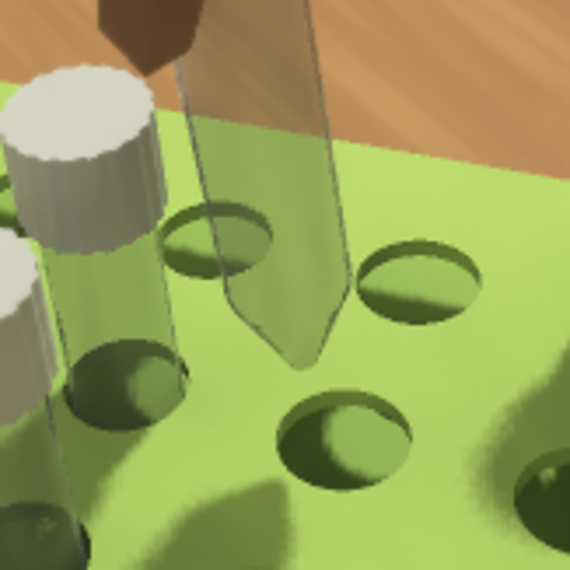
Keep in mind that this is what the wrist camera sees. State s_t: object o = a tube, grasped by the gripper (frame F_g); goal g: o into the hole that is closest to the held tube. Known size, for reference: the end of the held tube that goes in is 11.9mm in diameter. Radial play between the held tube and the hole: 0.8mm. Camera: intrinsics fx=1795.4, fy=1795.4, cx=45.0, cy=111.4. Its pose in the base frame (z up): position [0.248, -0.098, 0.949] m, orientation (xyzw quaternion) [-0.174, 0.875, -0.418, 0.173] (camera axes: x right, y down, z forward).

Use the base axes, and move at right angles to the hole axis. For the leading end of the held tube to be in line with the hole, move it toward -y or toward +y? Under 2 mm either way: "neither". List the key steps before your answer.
Move to the right ≈ 3.2 mm, along [-0.91, -0.40, 0.00]
Move away from the viewer ≈ 0.0 mm, along [0.40, -0.91, 0.00]
y: 3.2 × -0.4 + 0.0 × -0.91 = -1.3 mm
Final answer: neither

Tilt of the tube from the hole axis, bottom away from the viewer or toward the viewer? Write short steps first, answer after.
If it were straight, the tube would be seen about 45° from end-on
It's seen about 42° from end-on
Its rear end leans 45 - 42 = 3° toward the viewer, so its bottom points away from the viewer
Final answer: away

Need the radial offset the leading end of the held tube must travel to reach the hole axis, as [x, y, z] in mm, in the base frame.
[-2.9, -1.3, 0.0]

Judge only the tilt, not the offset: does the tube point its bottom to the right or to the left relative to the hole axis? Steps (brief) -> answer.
Bottom at (302, 358)
30 mm back along its center line: (258, 124)
If it were straight, that would be at (277, 112)
The difference has a component of 20.0 px to the left
At about 11.68 px/mm, that's 20.0 / 11.68 = 1.7 mm
Its rear end leans asin(1.7 / 30) = 3° that way, so its bottom points to the right
Final answer: right

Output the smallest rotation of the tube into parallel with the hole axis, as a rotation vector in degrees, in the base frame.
[4, -2, 0]

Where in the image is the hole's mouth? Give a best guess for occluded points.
(343, 438)

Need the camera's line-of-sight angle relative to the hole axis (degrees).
42

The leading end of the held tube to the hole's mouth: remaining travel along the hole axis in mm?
11.6 mm

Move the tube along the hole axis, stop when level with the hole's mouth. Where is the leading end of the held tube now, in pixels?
(310, 440)
